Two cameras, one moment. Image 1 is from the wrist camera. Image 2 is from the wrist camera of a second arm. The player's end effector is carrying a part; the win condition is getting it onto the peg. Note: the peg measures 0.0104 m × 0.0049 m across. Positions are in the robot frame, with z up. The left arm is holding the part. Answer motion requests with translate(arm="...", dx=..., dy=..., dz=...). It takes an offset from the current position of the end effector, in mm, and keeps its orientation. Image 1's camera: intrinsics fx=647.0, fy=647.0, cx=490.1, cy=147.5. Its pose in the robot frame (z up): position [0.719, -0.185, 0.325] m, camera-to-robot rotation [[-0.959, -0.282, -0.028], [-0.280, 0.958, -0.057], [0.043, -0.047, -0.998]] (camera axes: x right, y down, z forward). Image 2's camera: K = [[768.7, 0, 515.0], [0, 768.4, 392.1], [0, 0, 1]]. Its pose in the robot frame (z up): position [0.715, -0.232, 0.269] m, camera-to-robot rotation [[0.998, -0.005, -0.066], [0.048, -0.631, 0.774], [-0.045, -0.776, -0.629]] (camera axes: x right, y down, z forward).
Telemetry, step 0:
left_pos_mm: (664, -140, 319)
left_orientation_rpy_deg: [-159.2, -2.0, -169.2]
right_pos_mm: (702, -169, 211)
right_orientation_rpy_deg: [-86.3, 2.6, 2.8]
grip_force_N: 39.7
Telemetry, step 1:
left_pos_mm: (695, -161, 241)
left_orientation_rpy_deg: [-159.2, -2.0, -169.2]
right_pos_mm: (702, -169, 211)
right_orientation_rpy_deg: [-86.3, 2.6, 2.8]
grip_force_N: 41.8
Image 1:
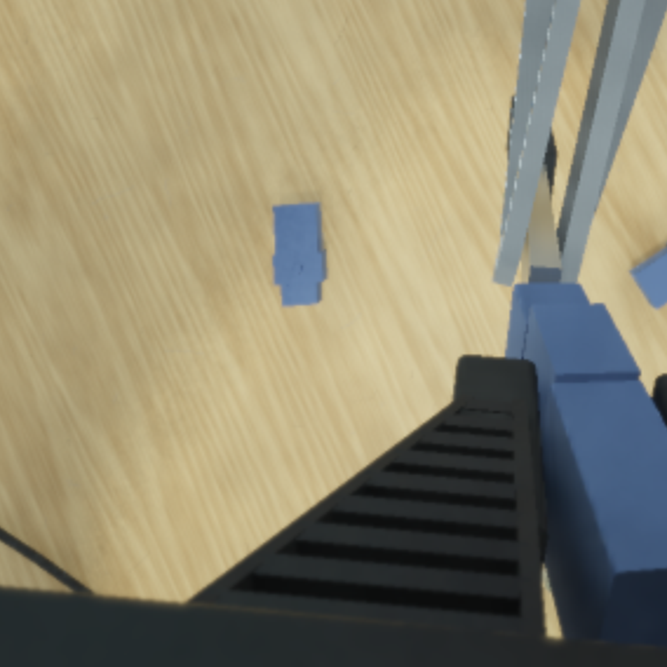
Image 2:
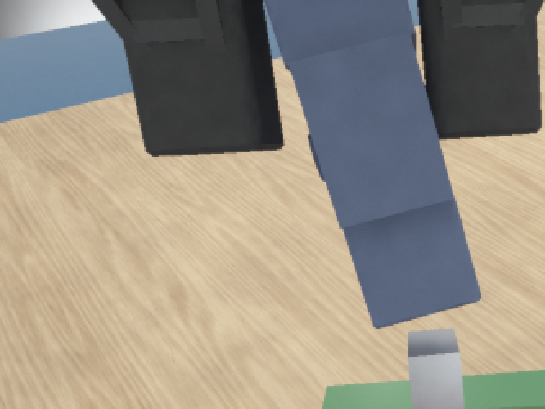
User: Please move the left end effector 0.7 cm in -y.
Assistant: translate(arm="left", dx=0, dy=-7, dz=0)

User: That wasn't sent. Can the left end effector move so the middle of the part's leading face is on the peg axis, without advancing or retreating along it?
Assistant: translate(arm="left", dx=1, dy=-3, dz=1)
